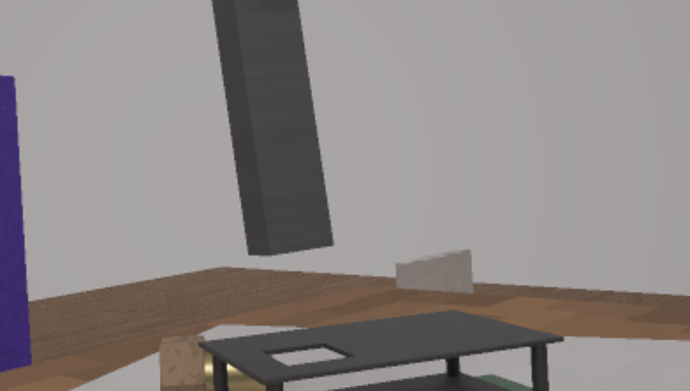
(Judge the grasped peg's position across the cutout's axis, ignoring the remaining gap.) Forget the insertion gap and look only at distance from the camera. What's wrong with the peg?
Too far from the camera.
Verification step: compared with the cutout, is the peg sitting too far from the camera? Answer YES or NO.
YES
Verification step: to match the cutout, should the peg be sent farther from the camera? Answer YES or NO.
NO
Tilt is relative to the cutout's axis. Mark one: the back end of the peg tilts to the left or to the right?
left
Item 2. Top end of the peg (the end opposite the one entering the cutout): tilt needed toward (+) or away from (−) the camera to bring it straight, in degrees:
3°
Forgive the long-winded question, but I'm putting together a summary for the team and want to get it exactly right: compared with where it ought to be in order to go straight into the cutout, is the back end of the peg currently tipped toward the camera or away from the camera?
Away
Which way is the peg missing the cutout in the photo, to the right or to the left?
It's missing it to the left.
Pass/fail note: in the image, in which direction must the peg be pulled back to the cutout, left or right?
Right
